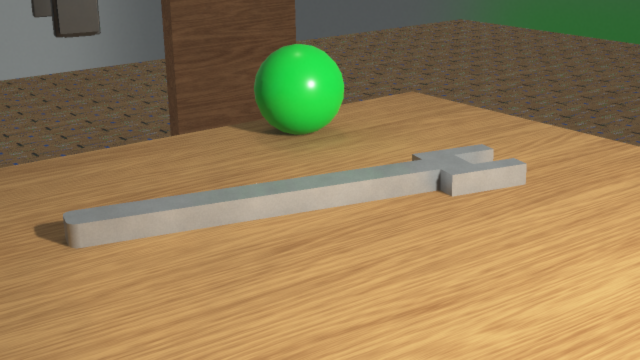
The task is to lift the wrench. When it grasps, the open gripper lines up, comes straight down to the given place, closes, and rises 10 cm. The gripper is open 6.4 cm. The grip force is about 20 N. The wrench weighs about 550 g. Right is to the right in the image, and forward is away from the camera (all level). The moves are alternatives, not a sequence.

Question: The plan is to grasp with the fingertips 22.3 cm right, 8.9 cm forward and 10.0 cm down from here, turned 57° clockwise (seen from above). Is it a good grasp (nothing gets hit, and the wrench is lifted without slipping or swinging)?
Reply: No

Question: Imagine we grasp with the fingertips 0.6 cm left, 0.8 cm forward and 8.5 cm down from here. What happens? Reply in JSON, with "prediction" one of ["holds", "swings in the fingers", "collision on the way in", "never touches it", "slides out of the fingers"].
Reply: {"prediction": "never touches it"}

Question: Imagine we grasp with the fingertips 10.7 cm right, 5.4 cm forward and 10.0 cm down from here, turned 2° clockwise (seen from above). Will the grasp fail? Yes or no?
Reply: No
